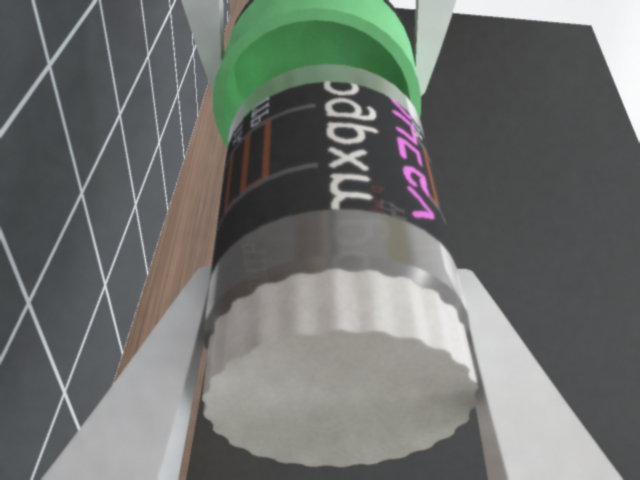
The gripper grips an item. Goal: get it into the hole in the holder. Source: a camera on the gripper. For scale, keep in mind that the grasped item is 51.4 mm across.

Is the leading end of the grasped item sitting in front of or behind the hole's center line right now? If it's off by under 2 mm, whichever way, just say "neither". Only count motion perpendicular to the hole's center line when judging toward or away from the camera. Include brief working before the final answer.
Leading end at (325,146), hole at (316,112)
Gap along the axis ≈ 16.8 mm
Pushed straight in, it lands at (326,115)
Its miss has a component of 2.6 px away from the viewer
Scale that way ≈ 3.1 px/mm
Offset = 2.6 / 3.1 = 0.8 mm
Final answer: neither
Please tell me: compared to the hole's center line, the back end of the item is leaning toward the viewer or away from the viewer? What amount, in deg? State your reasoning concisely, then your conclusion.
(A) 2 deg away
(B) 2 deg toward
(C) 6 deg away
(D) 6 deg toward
Leading end at (325,146)
50 mm back along its center line: (333,293)
If it were straight, that would be at (321,277)
The difference has a component of 16.4 px away from the viewer
At about 3.44 px/mm, that's 16.4 / 3.44 = 4.8 mm
Its back end leans asin(4.8 / 50) = 6° that way, so its leading end points toward the viewer
Final answer: C
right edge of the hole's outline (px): (409,116)
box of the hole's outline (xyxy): [223, 21, 410, 187]
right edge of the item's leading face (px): (413,147)
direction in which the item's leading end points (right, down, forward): [-0.02, -0.71, 0.70]
